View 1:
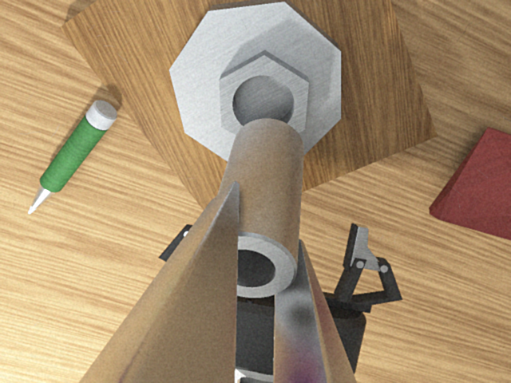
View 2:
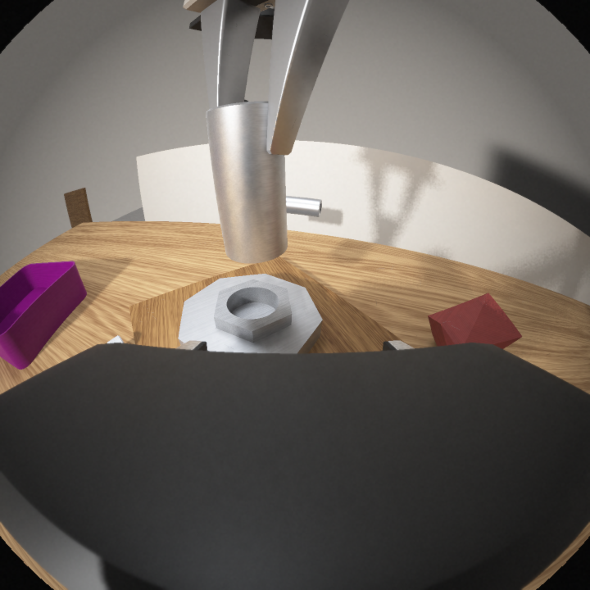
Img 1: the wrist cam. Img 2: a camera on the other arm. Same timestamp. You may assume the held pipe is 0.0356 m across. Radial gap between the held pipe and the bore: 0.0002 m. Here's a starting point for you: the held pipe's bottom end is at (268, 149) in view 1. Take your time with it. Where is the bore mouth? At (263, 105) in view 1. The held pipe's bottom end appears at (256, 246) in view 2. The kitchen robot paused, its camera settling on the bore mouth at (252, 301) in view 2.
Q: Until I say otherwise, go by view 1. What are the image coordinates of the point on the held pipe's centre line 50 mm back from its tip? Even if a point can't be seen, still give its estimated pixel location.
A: (256, 218)
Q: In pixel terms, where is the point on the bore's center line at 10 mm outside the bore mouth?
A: (262, 113)
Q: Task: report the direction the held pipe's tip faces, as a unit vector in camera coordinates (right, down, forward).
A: [0.12, -0.64, 0.76]
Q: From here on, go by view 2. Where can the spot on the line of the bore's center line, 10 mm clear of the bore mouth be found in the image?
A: (251, 289)
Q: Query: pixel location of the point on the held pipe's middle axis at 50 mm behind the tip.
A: (248, 158)
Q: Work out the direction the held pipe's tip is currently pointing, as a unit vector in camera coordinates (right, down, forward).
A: [0.01, 0.76, 0.65]
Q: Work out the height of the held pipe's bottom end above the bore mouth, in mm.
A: 43 mm
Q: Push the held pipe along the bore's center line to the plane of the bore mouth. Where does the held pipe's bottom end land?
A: (259, 305)
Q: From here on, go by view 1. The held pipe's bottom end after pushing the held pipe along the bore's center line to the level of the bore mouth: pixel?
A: (270, 113)
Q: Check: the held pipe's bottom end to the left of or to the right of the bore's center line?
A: right
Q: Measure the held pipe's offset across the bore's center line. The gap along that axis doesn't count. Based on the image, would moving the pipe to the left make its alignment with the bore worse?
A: No
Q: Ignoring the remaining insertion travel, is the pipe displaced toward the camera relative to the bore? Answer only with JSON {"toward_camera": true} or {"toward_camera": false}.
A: {"toward_camera": false}
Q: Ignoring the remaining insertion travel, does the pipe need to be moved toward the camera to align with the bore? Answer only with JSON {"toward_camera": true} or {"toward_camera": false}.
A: {"toward_camera": true}
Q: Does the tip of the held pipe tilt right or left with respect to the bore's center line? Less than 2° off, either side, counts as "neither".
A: right
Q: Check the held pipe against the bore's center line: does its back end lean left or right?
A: left
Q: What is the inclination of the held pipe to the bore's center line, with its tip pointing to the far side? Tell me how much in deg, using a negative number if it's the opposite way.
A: -4.7
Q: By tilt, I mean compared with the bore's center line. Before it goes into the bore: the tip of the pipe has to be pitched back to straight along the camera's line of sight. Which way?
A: Away from the lens
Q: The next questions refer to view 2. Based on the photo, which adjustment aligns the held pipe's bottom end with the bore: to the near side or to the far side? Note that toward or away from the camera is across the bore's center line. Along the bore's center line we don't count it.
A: far side
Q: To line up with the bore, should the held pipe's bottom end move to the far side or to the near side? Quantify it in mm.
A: far side, 5 mm
